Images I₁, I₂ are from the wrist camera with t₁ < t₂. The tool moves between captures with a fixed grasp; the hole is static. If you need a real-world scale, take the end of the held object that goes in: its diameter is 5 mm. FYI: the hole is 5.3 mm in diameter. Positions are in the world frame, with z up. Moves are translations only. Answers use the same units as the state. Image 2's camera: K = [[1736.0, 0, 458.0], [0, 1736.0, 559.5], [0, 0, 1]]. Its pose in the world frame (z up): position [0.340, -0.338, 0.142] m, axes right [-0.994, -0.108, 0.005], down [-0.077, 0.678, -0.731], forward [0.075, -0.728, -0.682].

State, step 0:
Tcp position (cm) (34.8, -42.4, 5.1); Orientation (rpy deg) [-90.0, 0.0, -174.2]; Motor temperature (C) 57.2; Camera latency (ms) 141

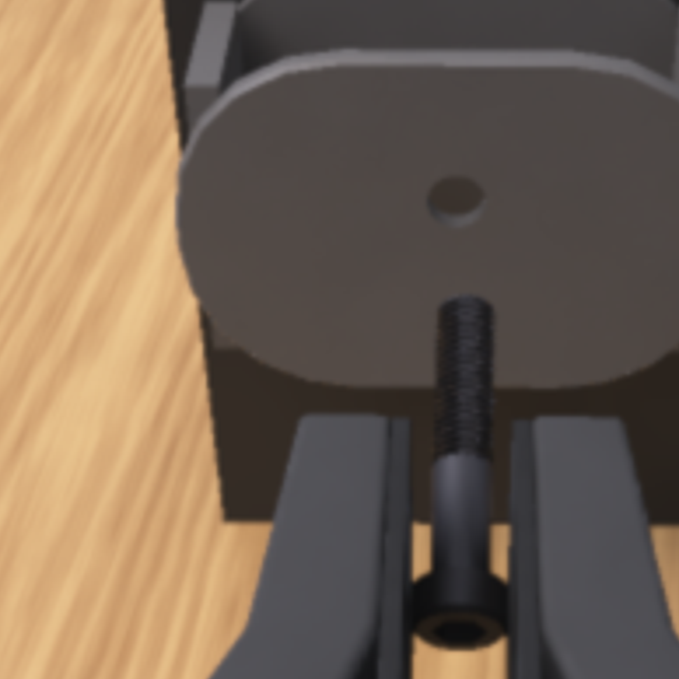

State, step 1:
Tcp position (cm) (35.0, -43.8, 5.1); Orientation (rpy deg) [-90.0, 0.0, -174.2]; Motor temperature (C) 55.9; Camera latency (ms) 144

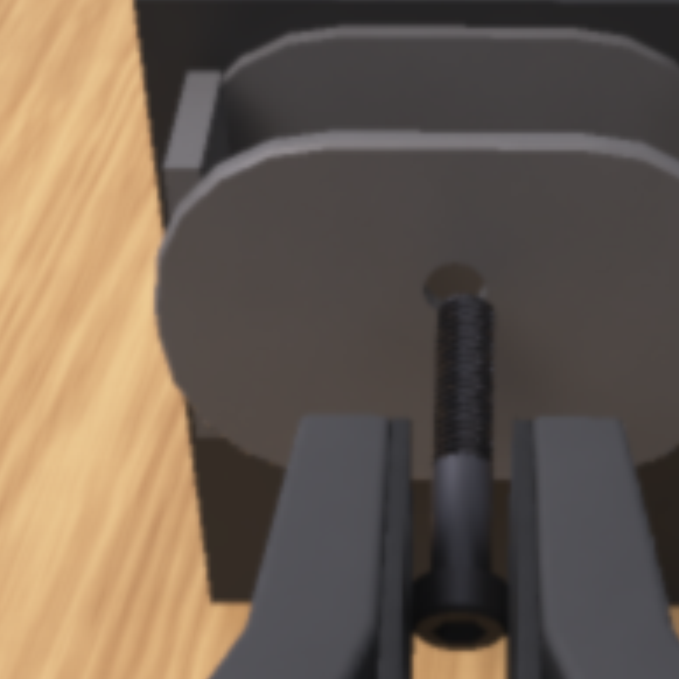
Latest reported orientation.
[-90.0, 0.0, -174.2]

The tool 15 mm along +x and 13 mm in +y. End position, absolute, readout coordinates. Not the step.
(36.5, -42.5, 5.1)

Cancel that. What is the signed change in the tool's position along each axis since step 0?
(0.2, -1.4, 0.0)
